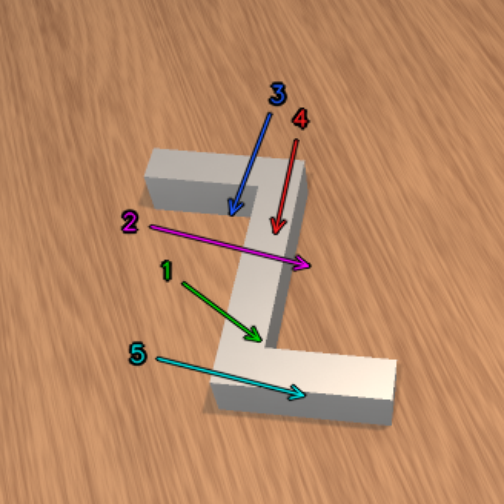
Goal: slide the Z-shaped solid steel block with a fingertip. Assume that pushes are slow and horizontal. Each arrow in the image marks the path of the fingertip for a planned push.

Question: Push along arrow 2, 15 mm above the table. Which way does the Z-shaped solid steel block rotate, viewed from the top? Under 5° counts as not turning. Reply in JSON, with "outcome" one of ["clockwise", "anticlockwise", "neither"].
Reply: {"outcome": "clockwise"}
